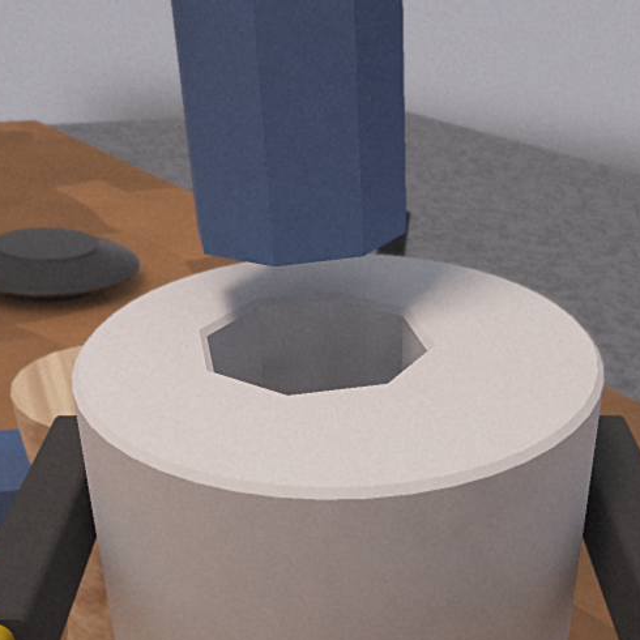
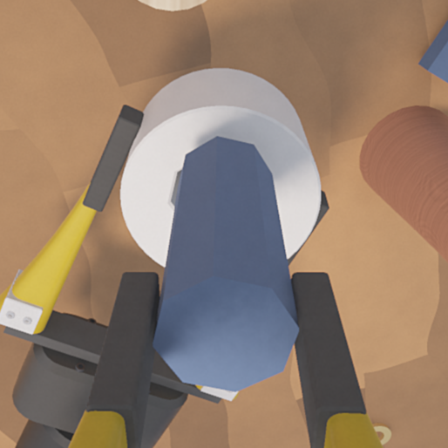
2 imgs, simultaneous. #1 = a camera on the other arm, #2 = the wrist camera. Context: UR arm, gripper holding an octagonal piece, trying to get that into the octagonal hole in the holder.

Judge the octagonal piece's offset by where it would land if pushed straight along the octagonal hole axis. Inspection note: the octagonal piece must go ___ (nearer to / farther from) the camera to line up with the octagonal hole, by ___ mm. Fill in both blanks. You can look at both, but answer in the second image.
Farther from, 12.5 mm
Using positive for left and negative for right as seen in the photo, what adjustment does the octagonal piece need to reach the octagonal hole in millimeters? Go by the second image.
+3.9 mm
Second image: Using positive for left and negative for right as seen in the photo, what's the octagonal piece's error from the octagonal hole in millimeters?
-3.9 mm
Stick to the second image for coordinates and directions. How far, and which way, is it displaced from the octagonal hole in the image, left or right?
3.9 mm right
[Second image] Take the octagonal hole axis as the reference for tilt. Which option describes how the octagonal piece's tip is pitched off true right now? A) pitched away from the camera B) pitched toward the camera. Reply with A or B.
A
